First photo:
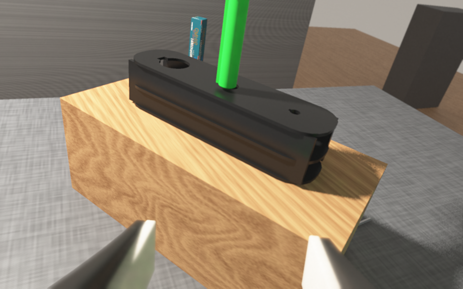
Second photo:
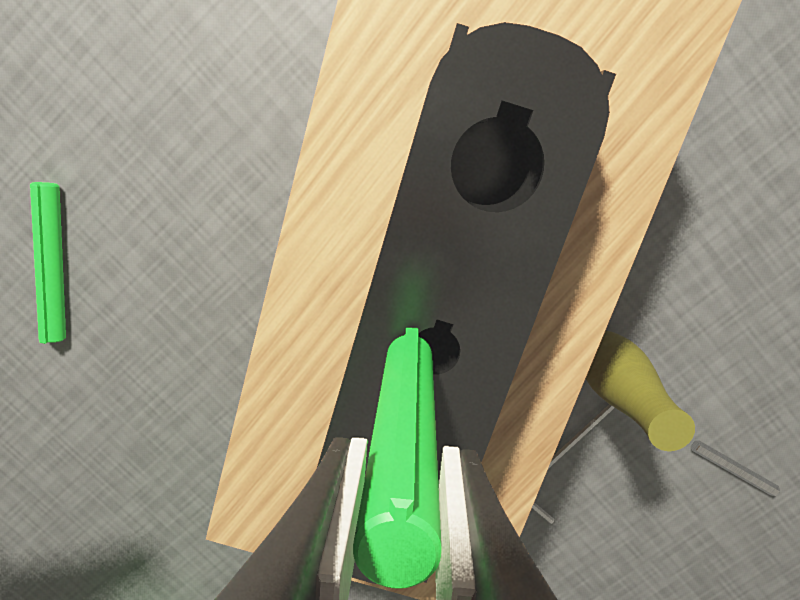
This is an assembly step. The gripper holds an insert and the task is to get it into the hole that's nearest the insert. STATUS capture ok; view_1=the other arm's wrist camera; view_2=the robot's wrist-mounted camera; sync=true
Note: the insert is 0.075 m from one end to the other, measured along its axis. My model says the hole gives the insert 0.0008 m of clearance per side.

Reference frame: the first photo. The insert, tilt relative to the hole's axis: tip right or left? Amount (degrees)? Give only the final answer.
0 degrees

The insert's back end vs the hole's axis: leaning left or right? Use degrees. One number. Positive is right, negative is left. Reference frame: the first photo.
0

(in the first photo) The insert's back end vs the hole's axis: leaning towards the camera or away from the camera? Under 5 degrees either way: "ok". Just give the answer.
ok

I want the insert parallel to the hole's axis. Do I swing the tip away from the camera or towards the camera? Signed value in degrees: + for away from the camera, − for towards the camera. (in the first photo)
0

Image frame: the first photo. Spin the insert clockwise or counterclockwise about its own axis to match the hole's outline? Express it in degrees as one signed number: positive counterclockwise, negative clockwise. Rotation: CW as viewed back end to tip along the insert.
-12

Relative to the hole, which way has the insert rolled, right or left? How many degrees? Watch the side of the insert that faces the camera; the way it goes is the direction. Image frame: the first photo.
12 degrees right

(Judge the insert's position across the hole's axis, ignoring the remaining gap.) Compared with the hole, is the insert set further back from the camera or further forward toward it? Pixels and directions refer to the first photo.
Further forward

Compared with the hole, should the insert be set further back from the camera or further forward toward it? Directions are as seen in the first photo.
Further back
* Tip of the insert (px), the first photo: [227, 85]
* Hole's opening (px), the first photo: [229, 85]
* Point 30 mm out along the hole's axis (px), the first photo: [236, 40]
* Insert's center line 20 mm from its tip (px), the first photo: [231, 55]
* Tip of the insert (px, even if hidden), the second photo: [409, 355]
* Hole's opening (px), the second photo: [435, 351]
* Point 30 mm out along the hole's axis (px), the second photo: [437, 400]
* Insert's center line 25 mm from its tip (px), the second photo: [407, 394]
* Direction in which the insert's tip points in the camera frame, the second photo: [0.04, -0.24, 0.97]
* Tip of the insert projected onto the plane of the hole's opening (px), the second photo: [409, 352]
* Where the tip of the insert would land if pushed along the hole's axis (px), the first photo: [226, 88]
